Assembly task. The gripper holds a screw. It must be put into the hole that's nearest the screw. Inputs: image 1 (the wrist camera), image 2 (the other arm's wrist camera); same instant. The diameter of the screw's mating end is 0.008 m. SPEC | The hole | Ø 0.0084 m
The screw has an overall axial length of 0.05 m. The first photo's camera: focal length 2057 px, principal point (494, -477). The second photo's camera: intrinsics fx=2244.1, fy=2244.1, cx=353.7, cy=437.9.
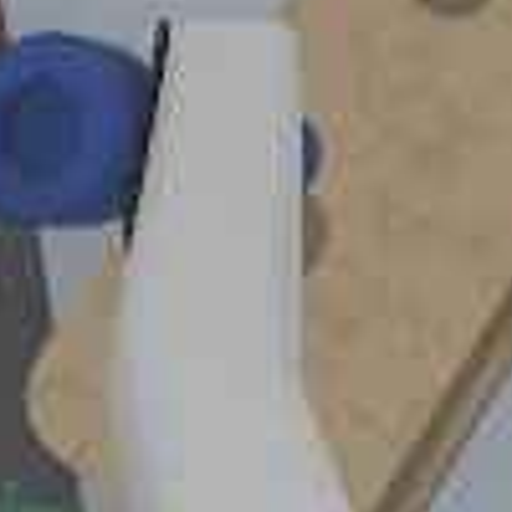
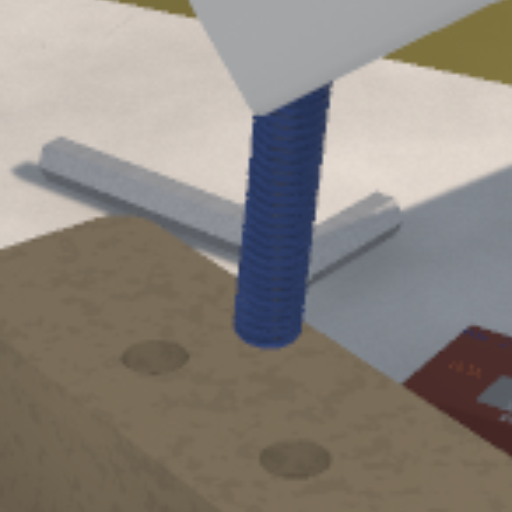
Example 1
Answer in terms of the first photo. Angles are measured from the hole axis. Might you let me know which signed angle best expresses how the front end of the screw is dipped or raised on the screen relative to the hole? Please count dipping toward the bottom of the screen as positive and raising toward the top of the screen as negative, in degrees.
-8°

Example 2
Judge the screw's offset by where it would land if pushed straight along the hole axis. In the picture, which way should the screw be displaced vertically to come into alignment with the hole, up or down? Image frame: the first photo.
Down

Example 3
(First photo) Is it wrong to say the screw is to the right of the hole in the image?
No

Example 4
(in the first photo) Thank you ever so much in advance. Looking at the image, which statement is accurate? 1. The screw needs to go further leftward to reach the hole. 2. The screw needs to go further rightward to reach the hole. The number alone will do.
1

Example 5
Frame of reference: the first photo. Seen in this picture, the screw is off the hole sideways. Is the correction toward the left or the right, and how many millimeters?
Toward the left, 2 mm

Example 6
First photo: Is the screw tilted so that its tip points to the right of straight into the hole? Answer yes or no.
yes

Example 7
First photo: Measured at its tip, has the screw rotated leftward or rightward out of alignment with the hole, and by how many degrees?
Rightward, 8°
